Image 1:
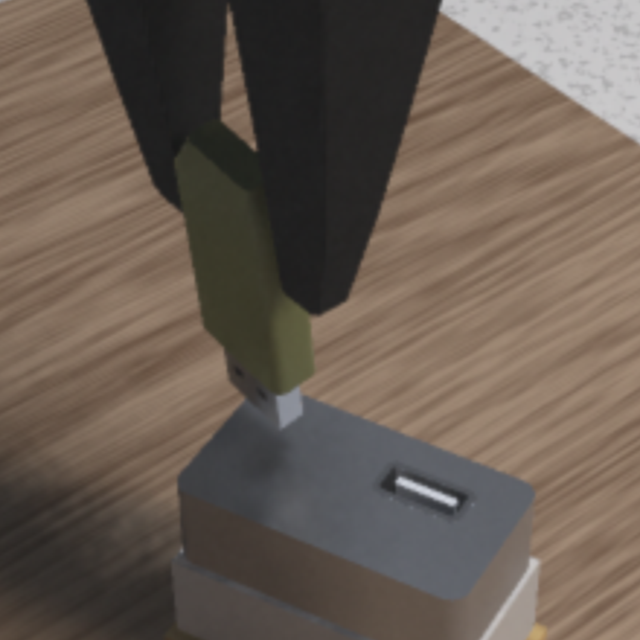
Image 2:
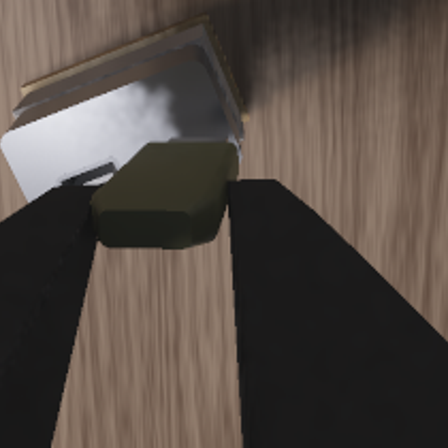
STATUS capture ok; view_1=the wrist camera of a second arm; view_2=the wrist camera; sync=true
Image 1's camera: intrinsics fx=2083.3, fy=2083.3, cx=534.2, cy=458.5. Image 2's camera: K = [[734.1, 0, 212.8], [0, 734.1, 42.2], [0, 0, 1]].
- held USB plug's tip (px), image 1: (265, 397)
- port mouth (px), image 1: (423, 491)
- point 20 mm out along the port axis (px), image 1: (426, 391)
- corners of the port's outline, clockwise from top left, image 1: (394, 466), (469, 495), (453, 517), (377, 487)
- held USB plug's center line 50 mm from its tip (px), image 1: (233, 169)
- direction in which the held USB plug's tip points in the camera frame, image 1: [-0.03, 0.55, 0.84]
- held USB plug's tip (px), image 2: (199, 147)
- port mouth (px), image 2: (91, 181)
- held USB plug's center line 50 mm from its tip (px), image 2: (149, 223)
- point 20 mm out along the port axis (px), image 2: (75, 223)
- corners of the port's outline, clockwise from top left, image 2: (60, 181), (112, 161), (122, 180), (69, 201)
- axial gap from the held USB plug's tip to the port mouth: 7.4 mm
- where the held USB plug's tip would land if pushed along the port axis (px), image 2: (199, 135)
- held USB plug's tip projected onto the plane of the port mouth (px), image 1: (267, 433)

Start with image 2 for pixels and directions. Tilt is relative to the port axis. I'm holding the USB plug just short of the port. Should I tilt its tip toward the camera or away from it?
Toward the camera.

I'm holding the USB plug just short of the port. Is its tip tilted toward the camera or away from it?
Away from the camera.

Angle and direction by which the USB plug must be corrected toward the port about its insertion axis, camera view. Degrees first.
20° counterclockwise

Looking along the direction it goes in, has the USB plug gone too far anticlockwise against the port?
No

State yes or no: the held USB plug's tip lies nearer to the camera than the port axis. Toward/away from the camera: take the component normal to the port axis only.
yes

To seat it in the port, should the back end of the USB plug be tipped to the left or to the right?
right

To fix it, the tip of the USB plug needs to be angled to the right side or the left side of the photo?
It needs to be angled to the left side.

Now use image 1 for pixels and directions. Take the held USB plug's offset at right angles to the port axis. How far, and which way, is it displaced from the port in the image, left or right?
22.8 mm left

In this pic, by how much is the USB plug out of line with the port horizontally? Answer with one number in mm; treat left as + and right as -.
+22.8 mm

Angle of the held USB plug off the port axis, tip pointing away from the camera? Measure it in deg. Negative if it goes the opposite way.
11

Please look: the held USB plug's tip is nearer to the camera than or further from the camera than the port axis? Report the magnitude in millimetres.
further, 12.2 mm

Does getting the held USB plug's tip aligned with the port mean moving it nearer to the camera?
yes
